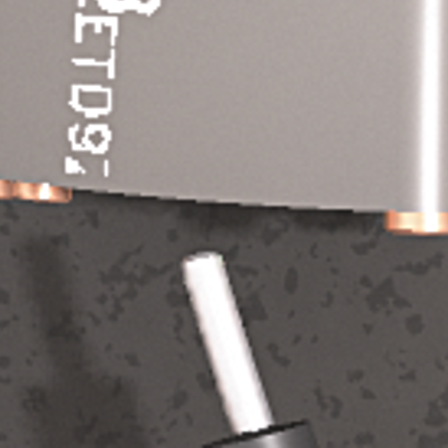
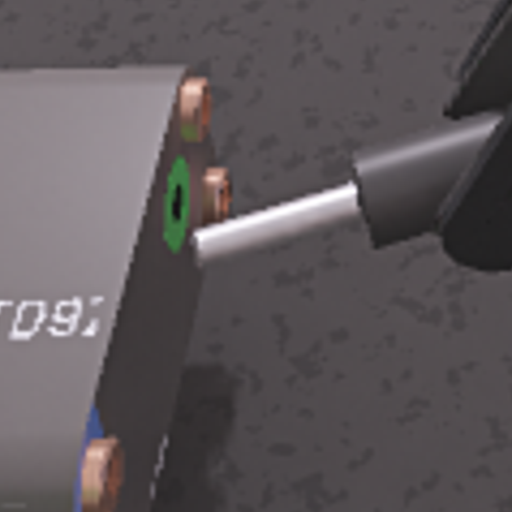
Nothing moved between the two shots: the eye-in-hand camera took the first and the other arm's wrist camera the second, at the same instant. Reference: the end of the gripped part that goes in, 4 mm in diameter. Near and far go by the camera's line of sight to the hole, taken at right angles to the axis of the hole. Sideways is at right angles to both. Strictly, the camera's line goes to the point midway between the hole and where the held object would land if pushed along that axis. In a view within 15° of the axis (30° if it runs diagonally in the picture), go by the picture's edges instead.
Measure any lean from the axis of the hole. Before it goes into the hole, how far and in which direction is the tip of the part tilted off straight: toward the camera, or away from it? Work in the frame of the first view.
6° away from the camera
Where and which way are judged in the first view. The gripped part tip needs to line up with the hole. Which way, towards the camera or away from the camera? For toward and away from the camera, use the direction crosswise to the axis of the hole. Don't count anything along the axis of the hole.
away
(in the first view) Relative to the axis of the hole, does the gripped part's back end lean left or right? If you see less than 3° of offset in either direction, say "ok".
right
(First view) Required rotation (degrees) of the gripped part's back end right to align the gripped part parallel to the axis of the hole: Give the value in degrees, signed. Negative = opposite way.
-18
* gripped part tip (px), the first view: (198, 254)
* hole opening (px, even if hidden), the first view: (332, 207)
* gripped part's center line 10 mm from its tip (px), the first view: (229, 354)
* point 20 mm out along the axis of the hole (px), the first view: (330, 405)
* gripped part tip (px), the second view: (194, 251)
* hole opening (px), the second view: (177, 203)
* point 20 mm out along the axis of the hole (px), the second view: (354, 199)
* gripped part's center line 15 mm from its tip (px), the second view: (335, 209)
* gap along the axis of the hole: 5.3 mm
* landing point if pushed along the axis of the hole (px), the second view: (144, 253)
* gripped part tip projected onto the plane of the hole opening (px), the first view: (200, 200)
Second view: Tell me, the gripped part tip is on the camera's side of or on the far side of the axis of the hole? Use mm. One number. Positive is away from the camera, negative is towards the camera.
-12.1
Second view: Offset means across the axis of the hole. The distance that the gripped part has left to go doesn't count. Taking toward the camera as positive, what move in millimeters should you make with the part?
-12.1 mm
